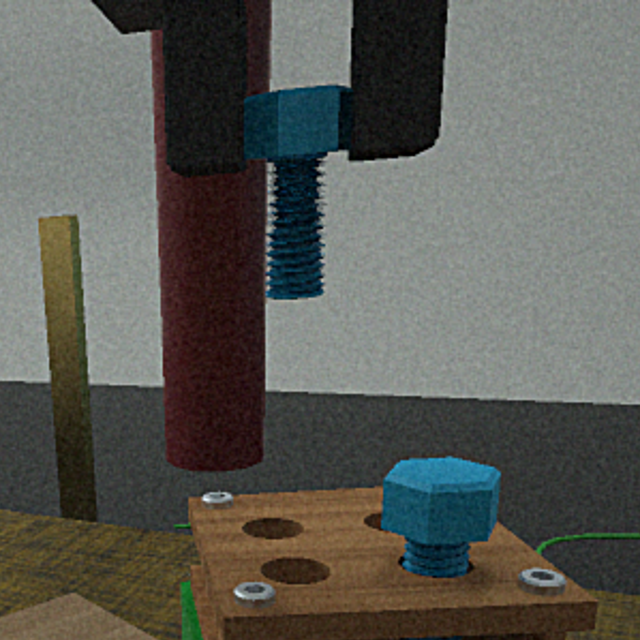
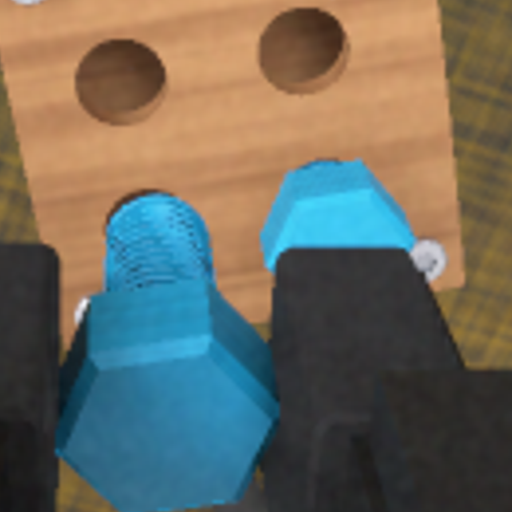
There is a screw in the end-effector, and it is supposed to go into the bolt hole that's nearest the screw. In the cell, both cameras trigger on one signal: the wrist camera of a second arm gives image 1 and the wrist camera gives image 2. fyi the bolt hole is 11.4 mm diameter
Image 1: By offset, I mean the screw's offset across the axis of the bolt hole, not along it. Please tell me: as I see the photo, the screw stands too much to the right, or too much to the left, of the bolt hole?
Too much to the right
